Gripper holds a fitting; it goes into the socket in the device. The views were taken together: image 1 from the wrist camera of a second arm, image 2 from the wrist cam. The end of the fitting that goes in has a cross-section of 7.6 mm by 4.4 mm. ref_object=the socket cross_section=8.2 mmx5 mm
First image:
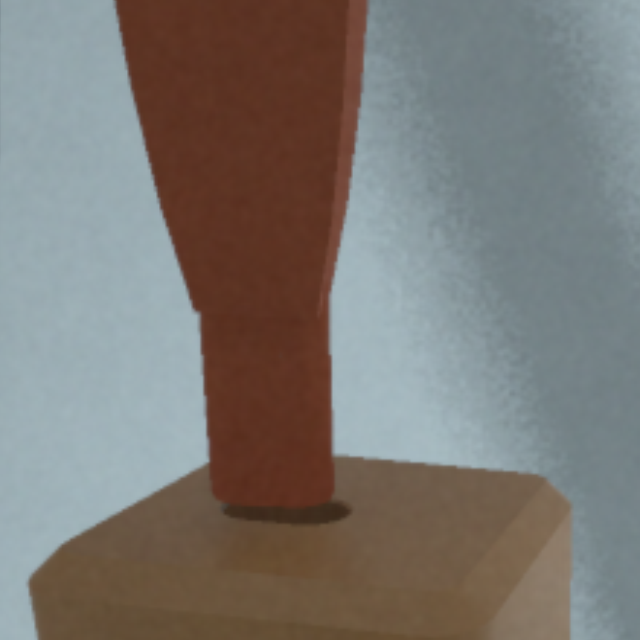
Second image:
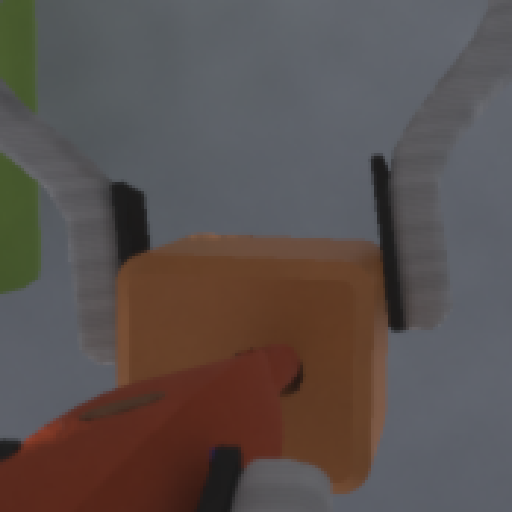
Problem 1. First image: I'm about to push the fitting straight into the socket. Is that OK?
Not yet. Roll the fitting 16 deg clockwise, as seen from its tail end. Move the fitting 0.8 mm right and 0.9 mm farther from the camera. Then guide it straight in.
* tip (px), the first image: (273, 495)
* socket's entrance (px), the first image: (287, 508)
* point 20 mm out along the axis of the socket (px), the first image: (261, 191)
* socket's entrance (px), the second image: (265, 374)
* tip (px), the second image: (266, 366)
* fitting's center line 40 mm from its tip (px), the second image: (155, 465)
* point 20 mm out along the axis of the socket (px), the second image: (229, 417)
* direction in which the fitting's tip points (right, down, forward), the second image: [-0.01, -0.15, 0.99]
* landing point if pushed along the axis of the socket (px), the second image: (268, 364)
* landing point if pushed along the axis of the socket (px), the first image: (275, 513)
